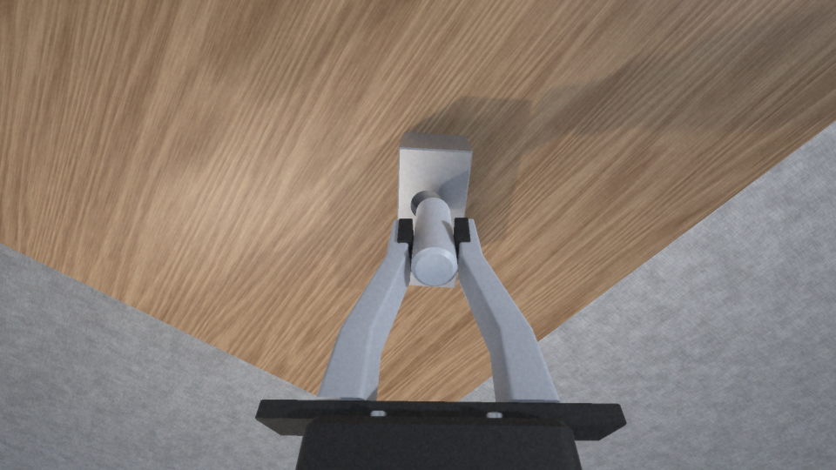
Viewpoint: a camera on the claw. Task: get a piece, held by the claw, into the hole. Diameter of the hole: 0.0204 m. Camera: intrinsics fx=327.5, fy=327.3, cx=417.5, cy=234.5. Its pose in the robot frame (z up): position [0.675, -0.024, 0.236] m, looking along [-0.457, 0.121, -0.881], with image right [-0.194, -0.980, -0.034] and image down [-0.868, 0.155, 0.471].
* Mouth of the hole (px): x=426, y=205
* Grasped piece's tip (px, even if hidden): x=433, y=212
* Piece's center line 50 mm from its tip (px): x=433, y=254
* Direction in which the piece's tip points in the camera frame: [0.03, -0.45, 0.89]
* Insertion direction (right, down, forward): [0.03, -0.47, 0.88]
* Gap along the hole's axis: 11.9 mm
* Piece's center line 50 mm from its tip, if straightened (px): x=433, y=256
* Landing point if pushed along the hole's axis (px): x=432, y=204

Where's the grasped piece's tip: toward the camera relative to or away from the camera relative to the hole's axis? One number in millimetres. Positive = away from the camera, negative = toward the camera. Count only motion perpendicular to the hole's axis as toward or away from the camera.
-0.9

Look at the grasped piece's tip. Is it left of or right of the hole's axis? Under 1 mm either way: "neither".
Right

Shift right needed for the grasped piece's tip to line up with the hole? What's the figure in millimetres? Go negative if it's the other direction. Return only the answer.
-3.9

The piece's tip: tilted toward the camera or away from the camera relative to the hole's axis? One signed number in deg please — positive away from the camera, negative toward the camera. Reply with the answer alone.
1

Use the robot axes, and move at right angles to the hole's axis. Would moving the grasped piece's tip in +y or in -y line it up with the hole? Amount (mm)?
+y, 4.0 mm

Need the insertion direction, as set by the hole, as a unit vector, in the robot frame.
[0.00, 0.00, -1.00]

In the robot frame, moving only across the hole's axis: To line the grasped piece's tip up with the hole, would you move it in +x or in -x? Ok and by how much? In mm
-x, 0.1 mm

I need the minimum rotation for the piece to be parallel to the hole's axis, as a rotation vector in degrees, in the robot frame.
[0, -1, 0]
